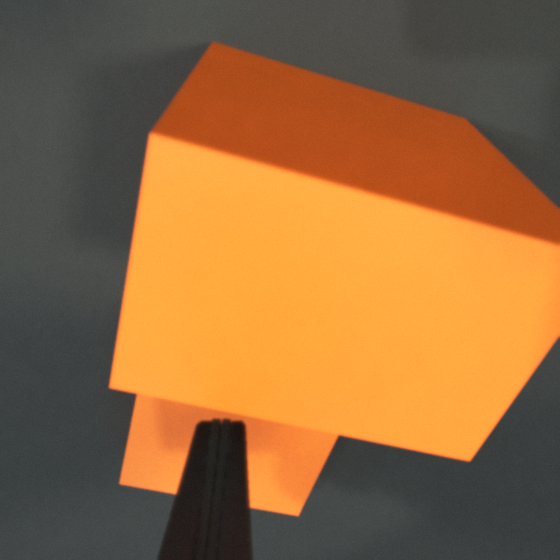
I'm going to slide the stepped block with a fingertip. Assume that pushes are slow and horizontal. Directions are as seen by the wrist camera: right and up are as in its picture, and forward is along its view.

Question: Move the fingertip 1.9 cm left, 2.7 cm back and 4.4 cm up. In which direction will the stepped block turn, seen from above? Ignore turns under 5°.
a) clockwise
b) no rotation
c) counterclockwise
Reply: a

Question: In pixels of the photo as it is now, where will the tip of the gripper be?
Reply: [60, 171]

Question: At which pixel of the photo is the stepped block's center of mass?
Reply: [290, 295]
